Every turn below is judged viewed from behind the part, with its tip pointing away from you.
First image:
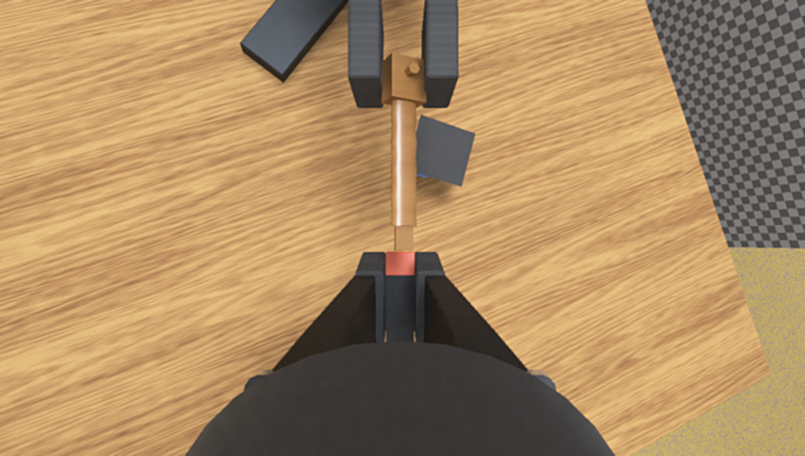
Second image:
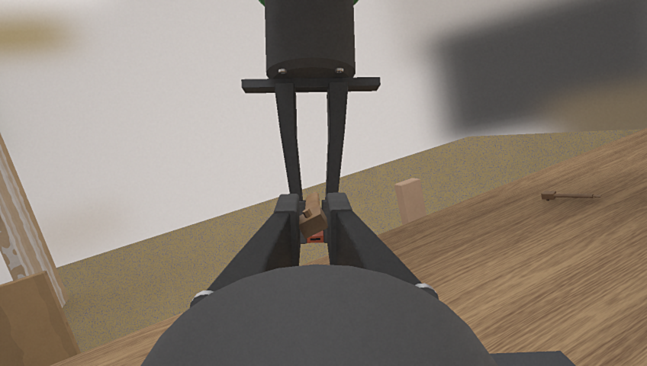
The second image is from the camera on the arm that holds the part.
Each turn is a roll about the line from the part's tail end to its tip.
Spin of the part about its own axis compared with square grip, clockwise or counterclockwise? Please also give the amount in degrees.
Counterclockwise, 27°
